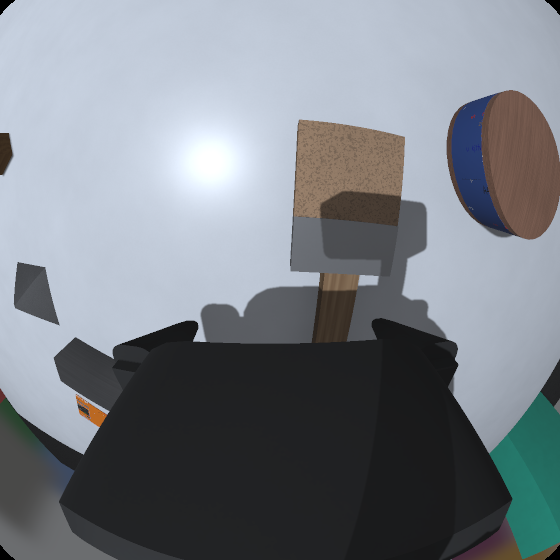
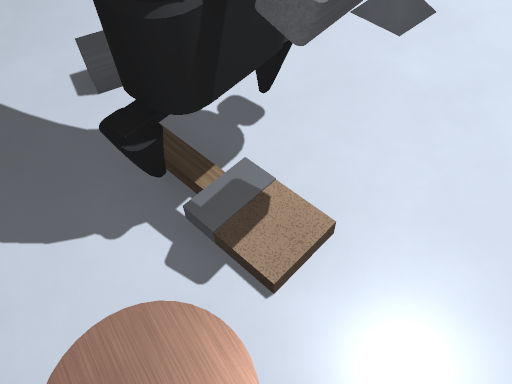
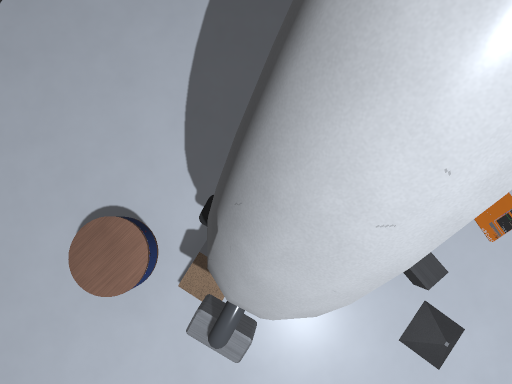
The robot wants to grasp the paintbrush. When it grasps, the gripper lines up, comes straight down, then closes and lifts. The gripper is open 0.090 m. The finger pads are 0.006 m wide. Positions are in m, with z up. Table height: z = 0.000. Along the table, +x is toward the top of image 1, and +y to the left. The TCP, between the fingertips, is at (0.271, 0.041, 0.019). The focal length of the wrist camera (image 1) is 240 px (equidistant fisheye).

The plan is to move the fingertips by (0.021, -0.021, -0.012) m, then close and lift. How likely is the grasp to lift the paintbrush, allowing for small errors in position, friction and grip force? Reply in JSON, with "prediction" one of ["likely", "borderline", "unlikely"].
{"prediction": "borderline"}

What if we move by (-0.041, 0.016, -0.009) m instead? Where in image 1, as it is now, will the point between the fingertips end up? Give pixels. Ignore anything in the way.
(258, 374)

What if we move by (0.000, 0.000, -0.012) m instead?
(284, 314)

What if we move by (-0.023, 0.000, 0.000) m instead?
(284, 361)

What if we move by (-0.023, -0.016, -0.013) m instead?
(310, 347)

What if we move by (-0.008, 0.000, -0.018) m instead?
(284, 321)
